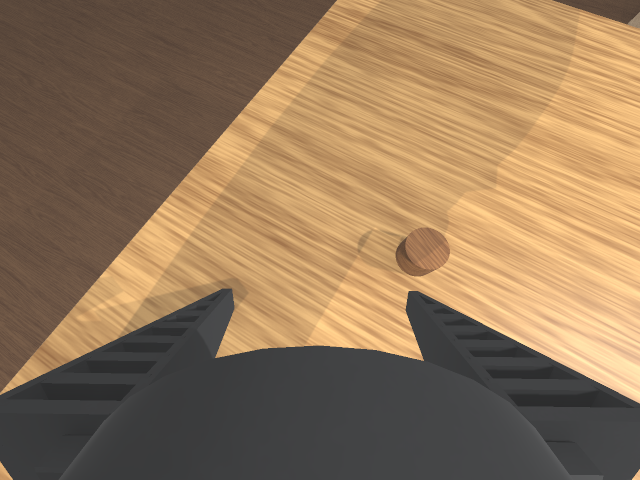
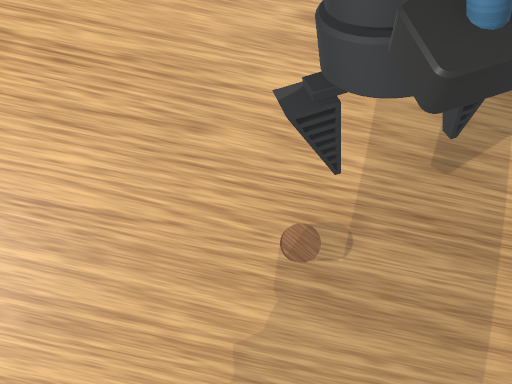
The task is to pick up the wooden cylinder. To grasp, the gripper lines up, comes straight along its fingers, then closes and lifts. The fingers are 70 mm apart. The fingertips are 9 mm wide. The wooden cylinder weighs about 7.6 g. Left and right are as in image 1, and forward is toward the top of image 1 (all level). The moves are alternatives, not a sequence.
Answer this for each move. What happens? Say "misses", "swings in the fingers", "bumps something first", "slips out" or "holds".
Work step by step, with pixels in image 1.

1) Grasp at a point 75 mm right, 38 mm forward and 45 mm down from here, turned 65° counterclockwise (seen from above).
Open fingertips: [423, 296] and [457, 197]
Their height above the table: 23 mm
Way in: clear.
The fingers overlap it by 2 mm from their tips.
They meet a corner or a slope.
That's too steep for friction to hold.
Answer: slips out

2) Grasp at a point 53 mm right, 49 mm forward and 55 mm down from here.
Open fingertips: [346, 232] and [452, 234]
Their height above the table: 13 mm
Way in: clear.
The fingers overlap it by 16 mm from their tips.
Width at the pads: 26 mm
Once gripped, the pads press on it head-on.
Weight: about 7.6 g
Center of mass: [420, 252]
The pads can hold that.
Answer: holds

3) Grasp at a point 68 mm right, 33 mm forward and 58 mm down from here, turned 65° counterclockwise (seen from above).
Open fingertips: [405, 306] and [439, 212]
Their height above the table: 10 mm
Way in: clear.
The fingers overlap it by 16 mm from their tips.
Width at the pads: 26 mm
Once gripped, the pads press on it head-on.
Weight: about 7.6 g
Center of mass: [420, 252]
The pads can hold that.
Answer: holds

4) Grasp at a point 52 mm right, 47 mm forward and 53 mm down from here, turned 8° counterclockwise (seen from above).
Open fingertips: [346, 240] and [451, 228]
Their height above the table: 15 mm
Way in: clear.
The fingers overlap it by 13 mm from their tips.
Width at the pads: 26 mm
Once gripped, the pads press on it head-on.
Weight: about 7.6 g
Center of mass: [420, 252]
The pads can hold that.
Answer: holds

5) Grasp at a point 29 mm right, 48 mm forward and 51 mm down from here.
Open fingertips: [310, 231] and [418, 232]
Their height above the table: 16 mm
Way in: a finger hits the wooden cylinder at [423, 245].
Answer: bumps something first

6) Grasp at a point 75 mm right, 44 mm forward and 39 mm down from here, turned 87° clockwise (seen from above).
Open fingertips: [434, 180] and [458, 290]
Their height above the table: 29 mm
Way in: clear.
Between the pads: nothing. They close 5 mm short of it.
Answer: misses

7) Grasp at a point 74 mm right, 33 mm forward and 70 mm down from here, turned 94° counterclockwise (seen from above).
Open fingertips: [416, 216] and [434, 313]
Their height above the table: -2 mm
Way in: a finger hits the table at [447, 313].
Answer: bumps something first
